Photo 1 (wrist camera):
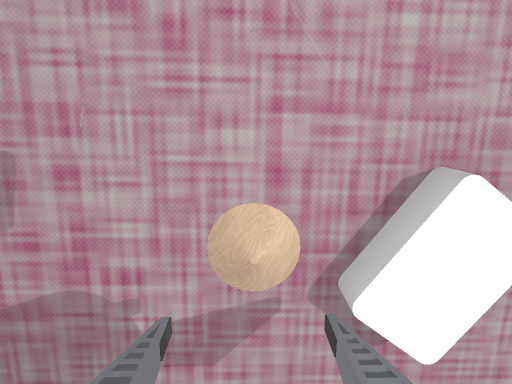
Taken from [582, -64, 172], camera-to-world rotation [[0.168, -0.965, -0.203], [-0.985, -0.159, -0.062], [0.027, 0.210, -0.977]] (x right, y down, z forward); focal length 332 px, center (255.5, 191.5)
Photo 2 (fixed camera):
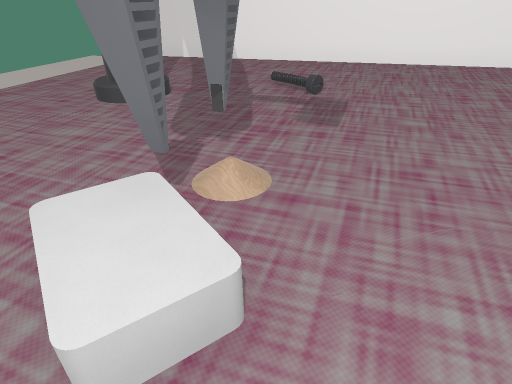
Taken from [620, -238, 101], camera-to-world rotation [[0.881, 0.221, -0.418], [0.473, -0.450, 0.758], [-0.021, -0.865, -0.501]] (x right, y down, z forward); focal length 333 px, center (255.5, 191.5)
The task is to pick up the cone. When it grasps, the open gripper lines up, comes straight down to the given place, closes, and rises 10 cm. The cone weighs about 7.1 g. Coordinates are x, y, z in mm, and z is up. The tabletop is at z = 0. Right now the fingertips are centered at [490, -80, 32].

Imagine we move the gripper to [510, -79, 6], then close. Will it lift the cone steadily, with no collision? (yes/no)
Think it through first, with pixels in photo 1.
Open fingertips: [186, 261] and [320, 259]
Their height above the table: 6 mm
Way in: clear.
The fingers overlap it by 10 mm from their tips.
They meet a corner or a slope.
That's too steep for friction to hold.
Answer: no

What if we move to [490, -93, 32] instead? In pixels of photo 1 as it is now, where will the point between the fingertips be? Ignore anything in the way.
[276, 327]

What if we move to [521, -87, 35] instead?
[276, 267]

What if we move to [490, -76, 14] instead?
[241, 302]

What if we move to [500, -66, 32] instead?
[222, 299]

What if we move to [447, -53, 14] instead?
[186, 367]
